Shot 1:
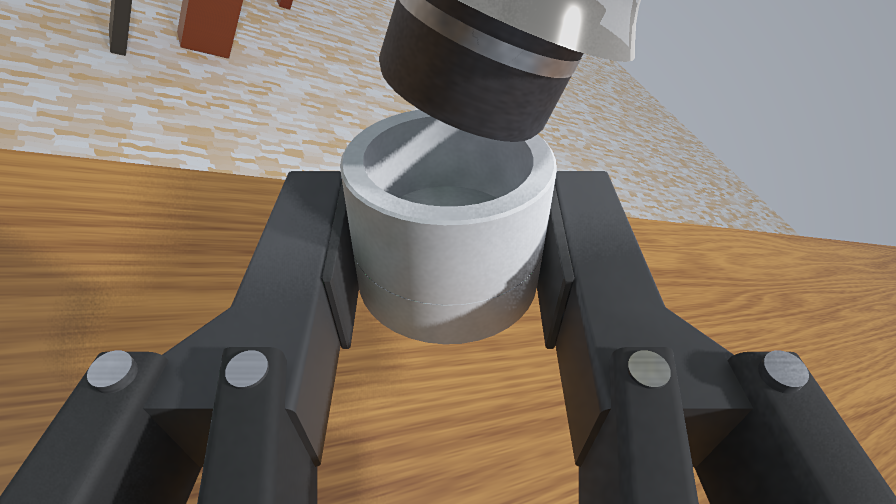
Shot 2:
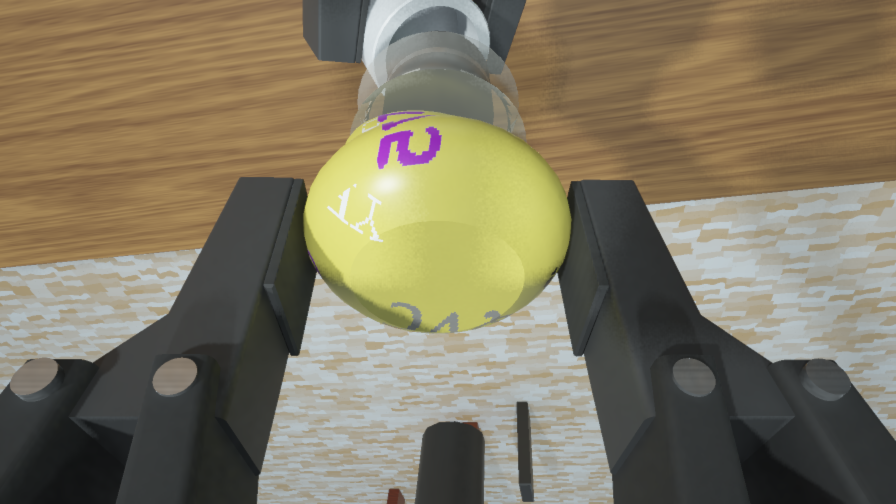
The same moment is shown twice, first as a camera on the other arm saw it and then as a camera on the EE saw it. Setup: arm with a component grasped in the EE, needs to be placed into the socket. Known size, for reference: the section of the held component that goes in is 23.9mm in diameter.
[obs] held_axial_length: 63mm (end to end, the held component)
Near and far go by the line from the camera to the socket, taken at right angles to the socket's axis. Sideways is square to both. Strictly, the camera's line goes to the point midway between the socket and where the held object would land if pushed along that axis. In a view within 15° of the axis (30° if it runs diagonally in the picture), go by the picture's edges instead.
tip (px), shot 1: (461, 96)
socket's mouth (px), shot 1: (448, 155)
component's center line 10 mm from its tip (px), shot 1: (491, 23)
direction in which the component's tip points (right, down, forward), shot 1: [-0.36, 0.74, 0.56]
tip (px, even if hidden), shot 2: (438, 78)
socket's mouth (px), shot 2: (433, 56)
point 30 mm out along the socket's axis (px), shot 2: (484, 123)
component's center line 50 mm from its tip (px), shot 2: (437, 225)
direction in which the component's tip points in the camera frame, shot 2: [-0.01, -0.73, 0.68]
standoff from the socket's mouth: 8.6 mm
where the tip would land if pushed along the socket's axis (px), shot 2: (425, 61)
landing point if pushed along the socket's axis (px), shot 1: (460, 151)
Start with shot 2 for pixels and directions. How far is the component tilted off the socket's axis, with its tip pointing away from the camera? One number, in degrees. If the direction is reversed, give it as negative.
13
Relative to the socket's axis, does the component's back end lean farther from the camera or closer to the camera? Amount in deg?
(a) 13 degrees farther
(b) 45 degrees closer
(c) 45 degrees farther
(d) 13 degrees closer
d
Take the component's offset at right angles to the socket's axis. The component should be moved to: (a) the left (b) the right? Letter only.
b
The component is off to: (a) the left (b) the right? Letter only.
a
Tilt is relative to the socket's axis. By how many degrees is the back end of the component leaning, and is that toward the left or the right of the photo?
17°, toward the left.
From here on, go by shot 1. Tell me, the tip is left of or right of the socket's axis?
right
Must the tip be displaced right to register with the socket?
no
